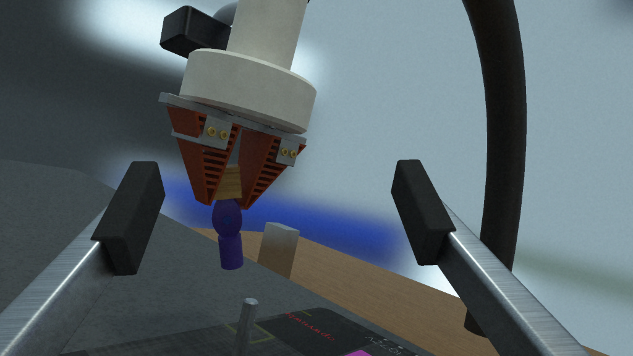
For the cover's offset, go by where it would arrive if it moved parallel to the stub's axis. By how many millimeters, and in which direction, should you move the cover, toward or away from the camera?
23 mm toward the camera

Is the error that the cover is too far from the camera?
Yes

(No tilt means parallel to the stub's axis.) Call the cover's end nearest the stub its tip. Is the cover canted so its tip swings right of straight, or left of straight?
Right

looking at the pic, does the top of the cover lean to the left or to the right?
left

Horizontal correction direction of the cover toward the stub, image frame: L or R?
R

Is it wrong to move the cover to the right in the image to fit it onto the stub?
No

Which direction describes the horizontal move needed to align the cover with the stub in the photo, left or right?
Right

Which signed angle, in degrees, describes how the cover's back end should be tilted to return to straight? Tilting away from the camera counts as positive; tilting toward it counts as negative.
+14°

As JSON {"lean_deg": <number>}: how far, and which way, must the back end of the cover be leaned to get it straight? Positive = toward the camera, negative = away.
{"lean_deg": -14}
